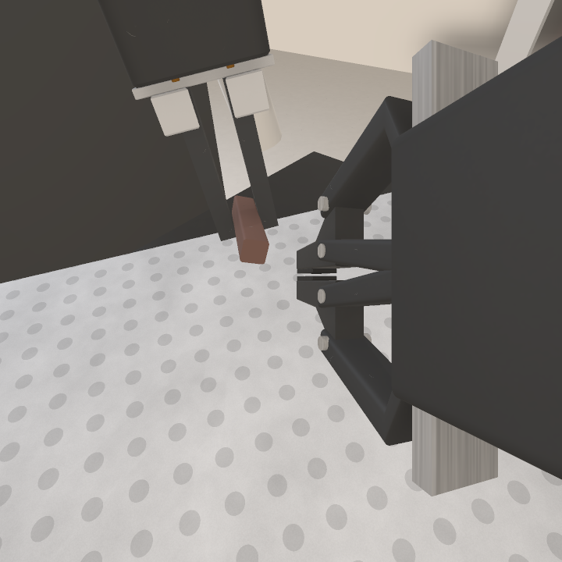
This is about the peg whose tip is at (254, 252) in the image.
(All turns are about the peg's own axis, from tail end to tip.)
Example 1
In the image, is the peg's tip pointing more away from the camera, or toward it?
toward

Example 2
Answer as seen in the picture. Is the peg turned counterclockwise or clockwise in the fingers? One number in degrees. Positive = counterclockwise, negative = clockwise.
-26

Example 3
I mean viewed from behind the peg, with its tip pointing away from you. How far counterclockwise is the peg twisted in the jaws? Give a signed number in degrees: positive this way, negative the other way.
26
